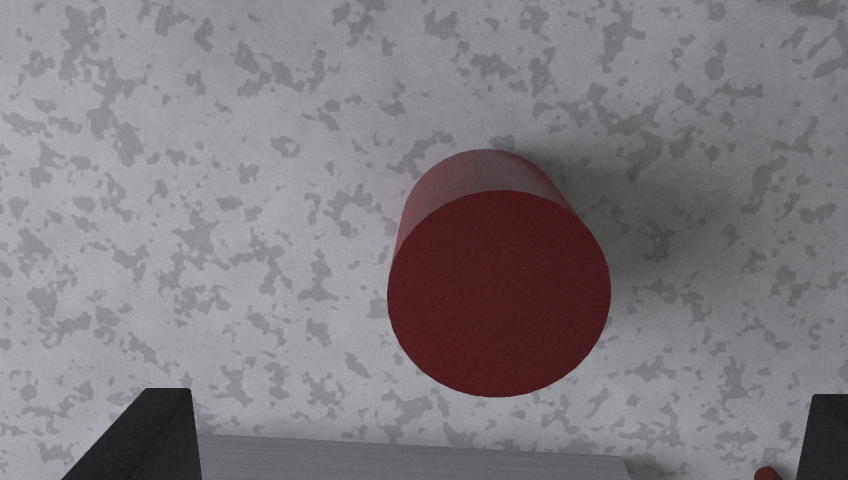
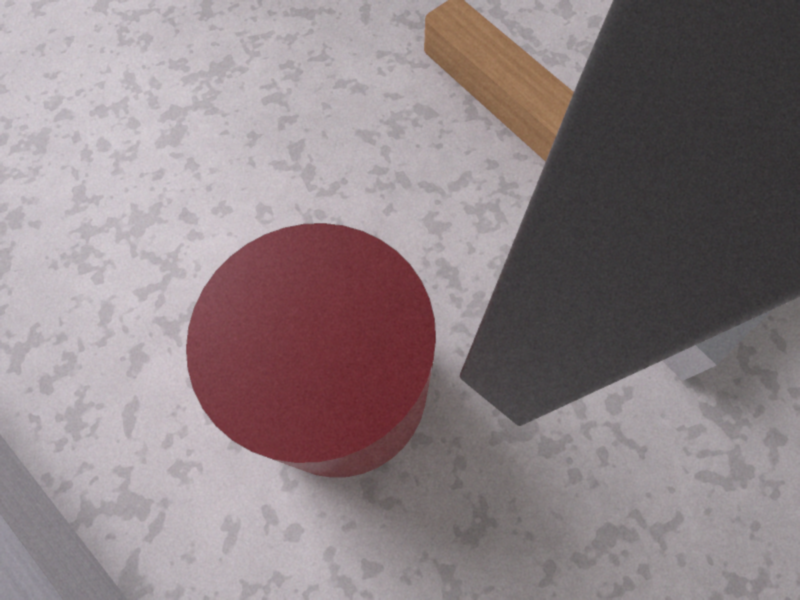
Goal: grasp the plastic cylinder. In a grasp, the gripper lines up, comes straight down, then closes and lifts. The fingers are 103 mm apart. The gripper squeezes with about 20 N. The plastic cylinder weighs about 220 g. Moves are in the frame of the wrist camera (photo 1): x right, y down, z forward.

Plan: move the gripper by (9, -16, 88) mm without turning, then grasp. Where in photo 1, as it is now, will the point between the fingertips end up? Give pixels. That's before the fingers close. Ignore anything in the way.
(494, 303)

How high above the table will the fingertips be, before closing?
67 mm

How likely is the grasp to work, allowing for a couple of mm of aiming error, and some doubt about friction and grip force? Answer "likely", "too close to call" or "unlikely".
likely

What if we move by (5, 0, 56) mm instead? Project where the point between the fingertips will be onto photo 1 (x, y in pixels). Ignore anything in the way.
(493, 379)

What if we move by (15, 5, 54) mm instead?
(530, 402)
